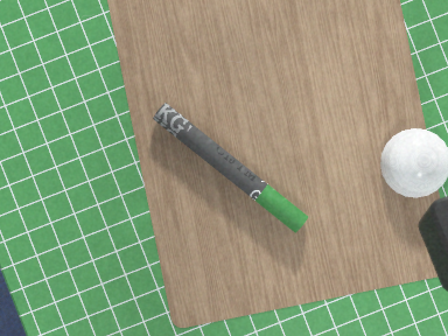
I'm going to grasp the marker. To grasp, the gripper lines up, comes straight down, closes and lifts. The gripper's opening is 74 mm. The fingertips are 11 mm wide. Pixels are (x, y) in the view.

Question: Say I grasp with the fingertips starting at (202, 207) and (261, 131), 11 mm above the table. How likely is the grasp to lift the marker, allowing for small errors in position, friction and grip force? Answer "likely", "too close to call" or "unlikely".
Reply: too close to call
